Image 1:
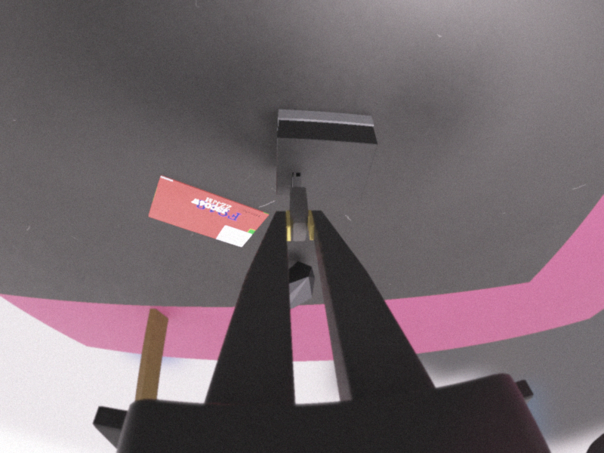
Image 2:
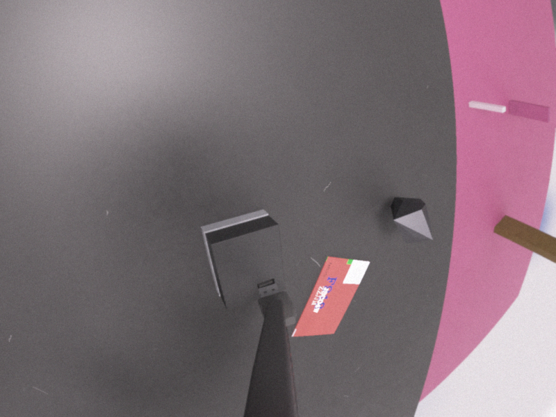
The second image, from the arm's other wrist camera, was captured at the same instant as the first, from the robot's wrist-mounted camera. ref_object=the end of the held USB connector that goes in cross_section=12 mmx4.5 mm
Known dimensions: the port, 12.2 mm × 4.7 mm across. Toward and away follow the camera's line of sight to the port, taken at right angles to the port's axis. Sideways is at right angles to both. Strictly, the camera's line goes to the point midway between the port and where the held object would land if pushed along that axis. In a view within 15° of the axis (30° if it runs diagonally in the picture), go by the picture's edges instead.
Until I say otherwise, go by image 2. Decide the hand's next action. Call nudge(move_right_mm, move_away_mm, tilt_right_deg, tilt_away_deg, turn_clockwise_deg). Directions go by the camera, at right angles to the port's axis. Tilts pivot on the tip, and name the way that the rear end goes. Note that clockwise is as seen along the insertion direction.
nudge(1.2, 0.6, 7, 6, 2)
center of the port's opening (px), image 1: x=296, y=180
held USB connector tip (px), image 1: x=296, y=185
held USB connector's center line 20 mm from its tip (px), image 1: x=298, y=210
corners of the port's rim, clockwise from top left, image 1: x=292, y=172, x=300, y=172, x=299, y=187, x=291, y=187
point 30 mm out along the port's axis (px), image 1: x=295, y=223
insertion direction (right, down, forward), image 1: [0.00, -0.81, 0.58]
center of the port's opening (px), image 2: x=266, y=283
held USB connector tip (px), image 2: x=267, y=288
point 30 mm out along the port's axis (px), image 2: x=287, y=311
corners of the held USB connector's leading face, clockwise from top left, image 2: x=257, y=288, x=275, y=283, x=276, y=288, x=259, y=294
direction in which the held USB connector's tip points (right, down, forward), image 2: [-0.29, -0.33, 0.90]
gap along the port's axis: 5 mm
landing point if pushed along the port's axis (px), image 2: x=264, y=284
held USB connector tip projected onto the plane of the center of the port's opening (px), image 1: x=296, y=178
